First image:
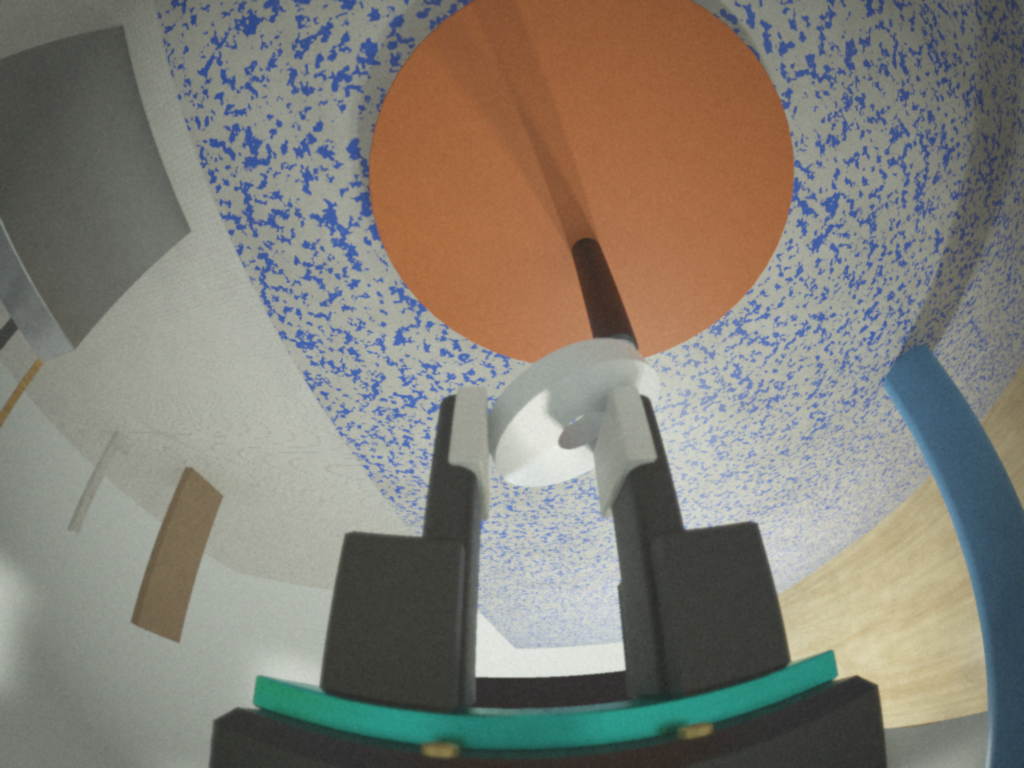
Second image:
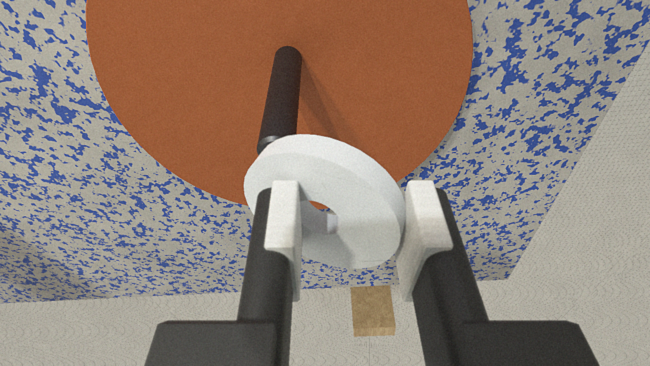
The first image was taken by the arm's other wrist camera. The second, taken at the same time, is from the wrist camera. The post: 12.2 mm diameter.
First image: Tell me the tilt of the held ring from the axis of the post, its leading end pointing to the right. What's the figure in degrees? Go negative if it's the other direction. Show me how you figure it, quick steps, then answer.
Leading end at [568, 409]
10 mm back along its center line: [588, 440]
If it were straight, that would be at [572, 443]
The difference has a component of 15.5 px to the right
At about 4.4 px/mm, that's 15.5 / 4.4 = 3.5 mm
Its back end leans asin(3.5 / 10) = 20° that way, so its leading end points to the left
Answer: -20
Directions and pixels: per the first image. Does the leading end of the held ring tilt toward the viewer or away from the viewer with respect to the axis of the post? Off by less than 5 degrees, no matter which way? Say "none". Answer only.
Toward
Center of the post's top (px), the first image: [618, 353]
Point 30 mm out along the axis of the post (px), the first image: [641, 440]
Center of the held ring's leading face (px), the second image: [327, 198]
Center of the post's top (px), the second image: [275, 153]
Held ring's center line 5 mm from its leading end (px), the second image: [320, 211]
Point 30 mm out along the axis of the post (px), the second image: [265, 232]
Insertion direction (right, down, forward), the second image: [0.00, -0.72, 0.69]
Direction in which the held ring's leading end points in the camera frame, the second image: [0.37, -0.67, 0.65]
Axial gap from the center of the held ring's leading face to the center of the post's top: 19.5 mm
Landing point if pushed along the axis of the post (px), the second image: [326, 151]
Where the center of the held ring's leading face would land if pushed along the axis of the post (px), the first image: [561, 355]
